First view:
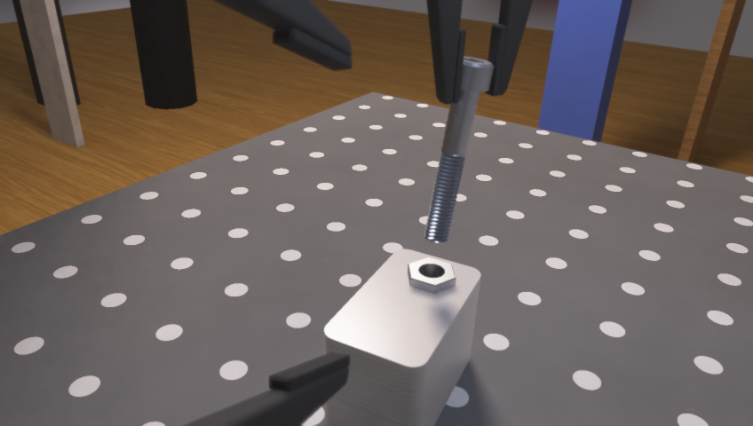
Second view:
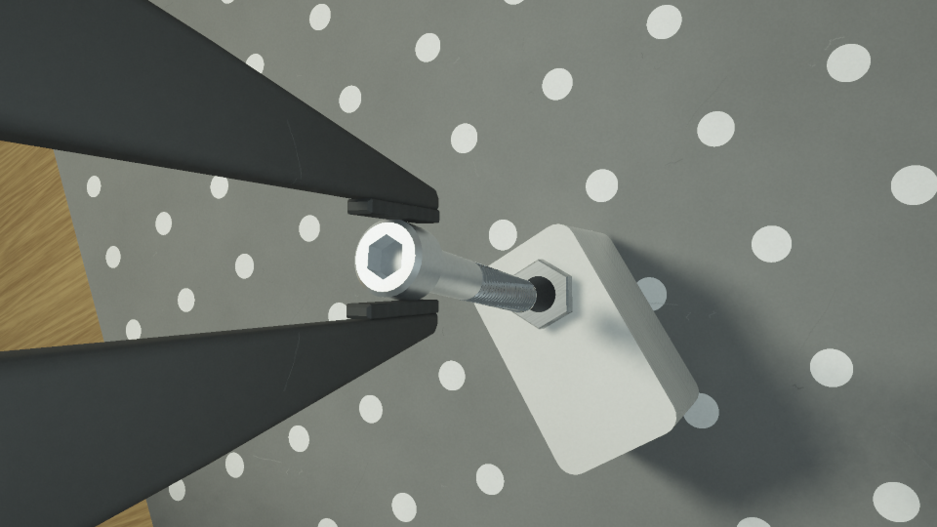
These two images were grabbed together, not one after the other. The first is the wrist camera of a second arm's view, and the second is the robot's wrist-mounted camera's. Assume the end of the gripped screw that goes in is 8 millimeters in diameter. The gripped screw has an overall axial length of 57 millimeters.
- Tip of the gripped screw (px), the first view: (435, 238)
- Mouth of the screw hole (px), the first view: (431, 270)
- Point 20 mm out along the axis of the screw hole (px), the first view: (436, 218)
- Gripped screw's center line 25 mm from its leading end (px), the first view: (450, 166)
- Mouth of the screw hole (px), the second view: (538, 294)
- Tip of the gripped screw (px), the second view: (521, 296)
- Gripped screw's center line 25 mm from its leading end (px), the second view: (474, 282)
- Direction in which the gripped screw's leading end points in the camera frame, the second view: [0.44, 0.15, 0.89]
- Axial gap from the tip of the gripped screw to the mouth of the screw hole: 13 mm
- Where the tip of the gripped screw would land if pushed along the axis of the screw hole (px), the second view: (540, 294)
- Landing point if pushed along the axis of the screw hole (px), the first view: (432, 271)
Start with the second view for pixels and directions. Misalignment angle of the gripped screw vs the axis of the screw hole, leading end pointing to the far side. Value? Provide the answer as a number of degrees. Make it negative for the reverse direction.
1
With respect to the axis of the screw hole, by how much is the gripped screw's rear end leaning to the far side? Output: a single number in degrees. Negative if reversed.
-1
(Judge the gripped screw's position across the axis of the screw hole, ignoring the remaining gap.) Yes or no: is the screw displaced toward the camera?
Yes
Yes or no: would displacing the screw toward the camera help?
No
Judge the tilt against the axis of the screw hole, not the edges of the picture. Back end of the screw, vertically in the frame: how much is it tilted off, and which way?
8°, up
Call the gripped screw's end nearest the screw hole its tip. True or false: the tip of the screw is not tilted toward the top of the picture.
True
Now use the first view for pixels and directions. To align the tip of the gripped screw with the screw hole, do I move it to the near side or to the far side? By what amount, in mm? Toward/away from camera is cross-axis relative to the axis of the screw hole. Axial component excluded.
1 mm to the far side
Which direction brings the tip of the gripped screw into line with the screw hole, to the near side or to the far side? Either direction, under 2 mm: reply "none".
none
